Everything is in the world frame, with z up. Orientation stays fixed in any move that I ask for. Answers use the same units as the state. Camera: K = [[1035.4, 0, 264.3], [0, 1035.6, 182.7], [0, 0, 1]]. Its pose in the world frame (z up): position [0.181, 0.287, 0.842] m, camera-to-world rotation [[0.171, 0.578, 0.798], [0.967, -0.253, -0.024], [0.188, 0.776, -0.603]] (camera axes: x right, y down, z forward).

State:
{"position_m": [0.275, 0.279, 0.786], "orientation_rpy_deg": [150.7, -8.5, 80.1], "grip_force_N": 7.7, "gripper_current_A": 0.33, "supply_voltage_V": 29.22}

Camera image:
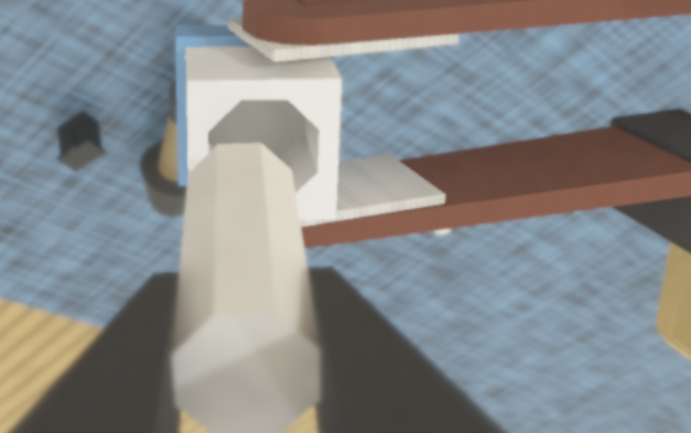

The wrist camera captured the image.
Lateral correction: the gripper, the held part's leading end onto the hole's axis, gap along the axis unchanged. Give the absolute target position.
[0.274, 0.283, 0.785]
